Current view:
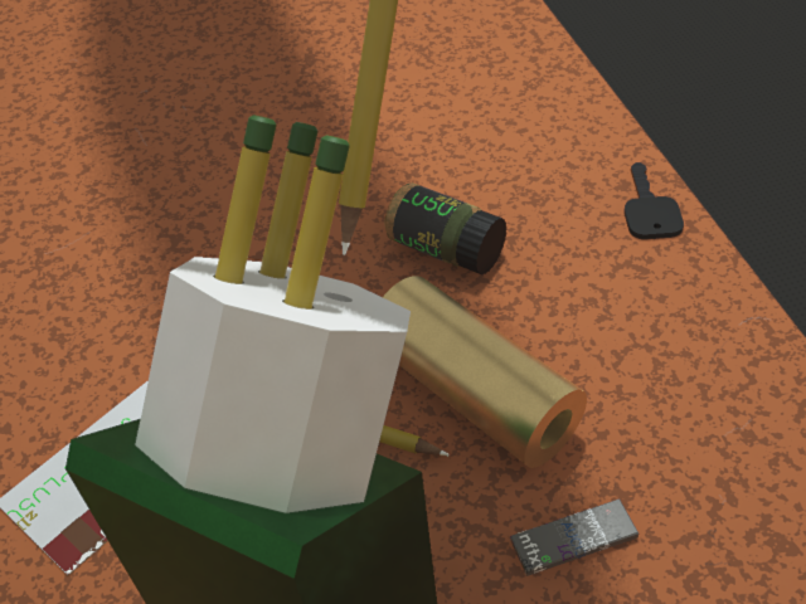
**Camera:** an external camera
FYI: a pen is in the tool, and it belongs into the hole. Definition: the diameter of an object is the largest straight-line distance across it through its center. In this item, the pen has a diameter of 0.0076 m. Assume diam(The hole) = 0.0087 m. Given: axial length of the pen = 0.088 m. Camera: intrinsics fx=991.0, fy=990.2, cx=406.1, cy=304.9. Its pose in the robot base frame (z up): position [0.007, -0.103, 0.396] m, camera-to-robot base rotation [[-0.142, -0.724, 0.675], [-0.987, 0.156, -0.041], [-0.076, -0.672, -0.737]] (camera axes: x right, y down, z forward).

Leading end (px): (344, 254)
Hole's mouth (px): (338, 297)
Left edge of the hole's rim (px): (323, 293)
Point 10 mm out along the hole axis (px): (345, 263)
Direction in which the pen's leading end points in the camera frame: [-0.17, 0.96, 0.23]
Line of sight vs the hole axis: 78°
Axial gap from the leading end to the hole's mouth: 12.4 mm
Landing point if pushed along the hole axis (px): (334, 295)

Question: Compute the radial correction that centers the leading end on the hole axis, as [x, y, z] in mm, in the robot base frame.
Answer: [-1.3, -1.0, 0.4]

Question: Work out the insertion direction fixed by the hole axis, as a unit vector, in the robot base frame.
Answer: [-0.52, 0.38, -0.77]

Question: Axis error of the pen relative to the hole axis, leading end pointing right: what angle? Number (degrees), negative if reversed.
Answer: 4

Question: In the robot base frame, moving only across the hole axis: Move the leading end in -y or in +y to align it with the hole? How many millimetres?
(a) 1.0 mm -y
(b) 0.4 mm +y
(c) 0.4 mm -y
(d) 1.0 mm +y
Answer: a

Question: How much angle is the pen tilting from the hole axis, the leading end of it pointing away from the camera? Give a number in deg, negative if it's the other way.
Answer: 1

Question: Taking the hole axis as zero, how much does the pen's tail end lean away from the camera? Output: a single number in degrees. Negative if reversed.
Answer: -1

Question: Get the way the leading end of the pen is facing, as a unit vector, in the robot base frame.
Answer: [-0.52, 0.31, -0.80]
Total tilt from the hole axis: 4°
